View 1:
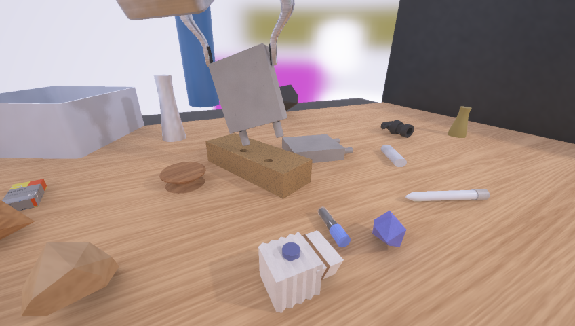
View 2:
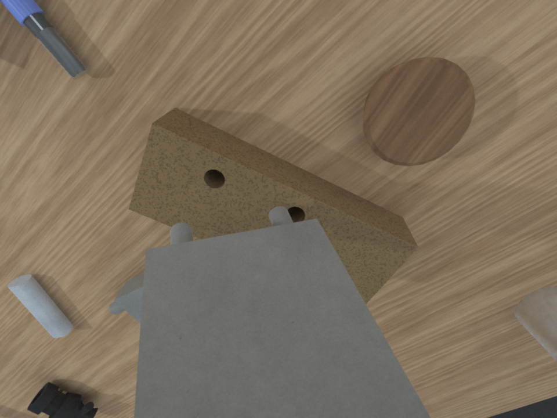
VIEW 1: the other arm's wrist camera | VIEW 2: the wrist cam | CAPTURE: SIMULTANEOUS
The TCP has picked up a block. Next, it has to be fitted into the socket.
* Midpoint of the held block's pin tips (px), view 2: (231, 221)
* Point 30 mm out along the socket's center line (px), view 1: (254, 127)
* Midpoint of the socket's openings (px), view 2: (255, 197)
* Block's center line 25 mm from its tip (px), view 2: (242, 267)
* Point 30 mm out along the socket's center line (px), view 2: (245, 237)
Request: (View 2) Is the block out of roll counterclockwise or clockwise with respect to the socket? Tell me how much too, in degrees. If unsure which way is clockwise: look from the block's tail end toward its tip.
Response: 26° counterclockwise
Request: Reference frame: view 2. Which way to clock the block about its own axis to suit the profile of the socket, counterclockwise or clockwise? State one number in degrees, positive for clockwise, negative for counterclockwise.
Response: 26
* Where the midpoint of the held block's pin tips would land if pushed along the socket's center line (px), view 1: (263, 155)
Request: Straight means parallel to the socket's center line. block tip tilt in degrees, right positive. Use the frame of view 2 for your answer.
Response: -21
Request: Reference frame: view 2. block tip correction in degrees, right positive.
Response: 21
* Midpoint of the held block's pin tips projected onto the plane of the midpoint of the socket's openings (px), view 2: (238, 201)
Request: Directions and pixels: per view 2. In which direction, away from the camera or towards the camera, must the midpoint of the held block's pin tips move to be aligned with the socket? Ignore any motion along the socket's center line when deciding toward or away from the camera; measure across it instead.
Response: Towards
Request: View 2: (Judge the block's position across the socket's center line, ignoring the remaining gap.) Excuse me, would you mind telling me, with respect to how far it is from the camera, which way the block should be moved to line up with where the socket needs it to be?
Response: Nearer the camera
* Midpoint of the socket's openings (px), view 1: (255, 155)
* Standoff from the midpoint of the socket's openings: 0.0161 m
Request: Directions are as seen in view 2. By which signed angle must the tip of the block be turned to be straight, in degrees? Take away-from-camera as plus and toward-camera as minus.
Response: +2°
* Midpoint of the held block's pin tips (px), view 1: (262, 141)
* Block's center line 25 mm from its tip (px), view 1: (256, 117)
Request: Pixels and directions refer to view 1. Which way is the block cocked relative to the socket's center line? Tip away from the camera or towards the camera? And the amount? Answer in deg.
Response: 15° towards
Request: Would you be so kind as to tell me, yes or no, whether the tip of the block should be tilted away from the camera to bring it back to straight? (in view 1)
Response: Yes
